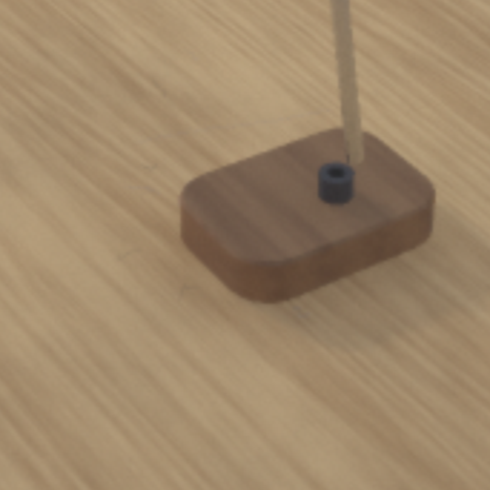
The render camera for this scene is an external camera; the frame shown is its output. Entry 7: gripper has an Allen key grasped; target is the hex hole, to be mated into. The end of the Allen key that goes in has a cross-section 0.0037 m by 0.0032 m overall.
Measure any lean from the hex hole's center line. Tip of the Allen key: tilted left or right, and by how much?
Right by 7°
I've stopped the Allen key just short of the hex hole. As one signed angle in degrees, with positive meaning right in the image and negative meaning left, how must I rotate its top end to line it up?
7°
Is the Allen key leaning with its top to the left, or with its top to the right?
Top to the left
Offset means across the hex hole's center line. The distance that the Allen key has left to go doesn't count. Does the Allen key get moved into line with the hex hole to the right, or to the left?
left
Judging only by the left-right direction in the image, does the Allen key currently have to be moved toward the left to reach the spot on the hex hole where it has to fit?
Yes
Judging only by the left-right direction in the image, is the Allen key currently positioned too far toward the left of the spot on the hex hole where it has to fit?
No
